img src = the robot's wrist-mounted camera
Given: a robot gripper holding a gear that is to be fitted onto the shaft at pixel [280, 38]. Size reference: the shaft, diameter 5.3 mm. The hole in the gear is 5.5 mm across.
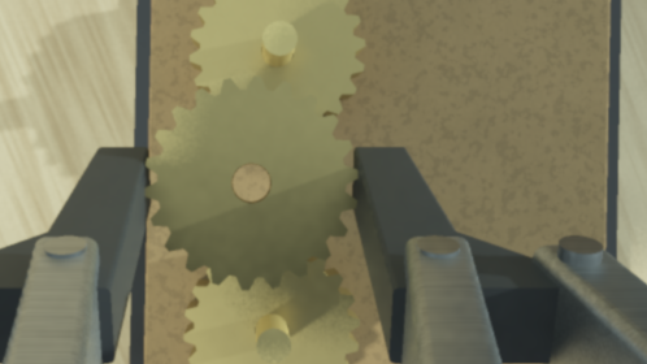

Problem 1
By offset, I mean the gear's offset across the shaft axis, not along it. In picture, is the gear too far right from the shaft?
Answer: No
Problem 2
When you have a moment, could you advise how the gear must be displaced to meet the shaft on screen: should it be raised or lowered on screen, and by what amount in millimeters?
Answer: Raised, 22 mm
